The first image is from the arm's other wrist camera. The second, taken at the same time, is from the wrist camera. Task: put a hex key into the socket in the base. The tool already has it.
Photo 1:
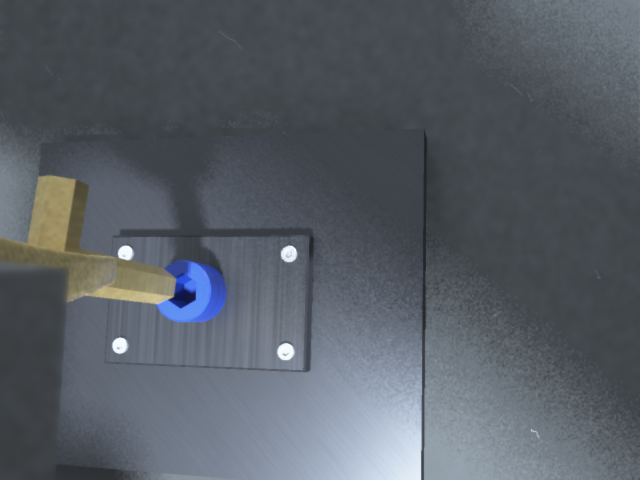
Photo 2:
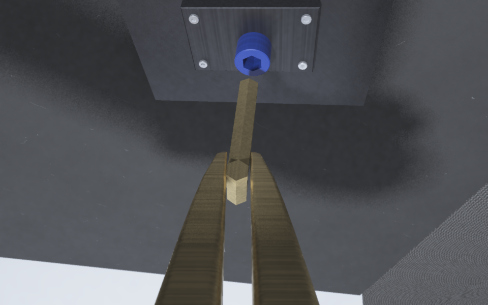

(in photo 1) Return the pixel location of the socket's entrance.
(181, 290)
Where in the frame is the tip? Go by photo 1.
(161, 286)
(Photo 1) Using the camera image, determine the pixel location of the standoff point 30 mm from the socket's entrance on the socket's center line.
(126, 284)
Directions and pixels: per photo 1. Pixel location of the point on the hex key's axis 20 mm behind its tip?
(122, 279)
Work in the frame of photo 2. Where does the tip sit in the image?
(249, 84)
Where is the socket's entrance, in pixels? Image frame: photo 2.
(252, 63)
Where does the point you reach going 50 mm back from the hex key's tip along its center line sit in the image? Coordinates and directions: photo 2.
(236, 181)
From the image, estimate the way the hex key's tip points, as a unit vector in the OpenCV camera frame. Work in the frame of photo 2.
[0.10, -0.84, 0.54]
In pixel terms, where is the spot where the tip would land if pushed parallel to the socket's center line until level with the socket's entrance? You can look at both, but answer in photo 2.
(251, 64)
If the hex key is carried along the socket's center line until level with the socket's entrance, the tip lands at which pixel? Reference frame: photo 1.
(182, 288)
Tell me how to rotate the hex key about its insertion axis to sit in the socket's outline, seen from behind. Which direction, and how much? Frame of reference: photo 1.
Counterclockwise, 5 degrees
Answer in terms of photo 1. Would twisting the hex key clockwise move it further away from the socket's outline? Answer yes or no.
Yes
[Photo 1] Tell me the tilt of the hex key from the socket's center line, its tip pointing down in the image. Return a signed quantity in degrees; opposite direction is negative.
1
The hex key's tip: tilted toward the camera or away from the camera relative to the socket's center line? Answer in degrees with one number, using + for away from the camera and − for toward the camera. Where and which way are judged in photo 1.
0
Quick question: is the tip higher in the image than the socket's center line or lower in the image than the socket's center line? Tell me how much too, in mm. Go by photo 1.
higher, 0.6 mm
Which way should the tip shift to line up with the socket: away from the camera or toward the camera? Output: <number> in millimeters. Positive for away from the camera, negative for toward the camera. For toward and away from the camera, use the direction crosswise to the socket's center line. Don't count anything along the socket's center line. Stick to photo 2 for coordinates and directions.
-0.6
